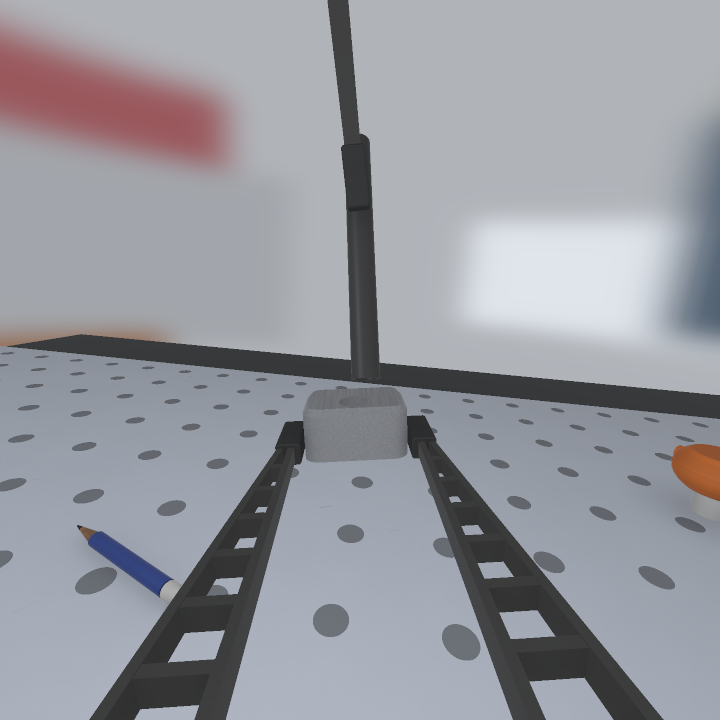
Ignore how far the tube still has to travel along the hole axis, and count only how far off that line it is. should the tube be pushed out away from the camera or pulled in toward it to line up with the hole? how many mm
pushed out away from the camera, 8.6 mm
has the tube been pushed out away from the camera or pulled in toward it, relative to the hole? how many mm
pulled in toward the camera, 8.6 mm
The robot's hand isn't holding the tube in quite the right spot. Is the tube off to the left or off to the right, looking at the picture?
It's off to the right.
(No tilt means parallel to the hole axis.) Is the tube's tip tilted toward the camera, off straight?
Yes.
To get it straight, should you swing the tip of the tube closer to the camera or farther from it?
farther
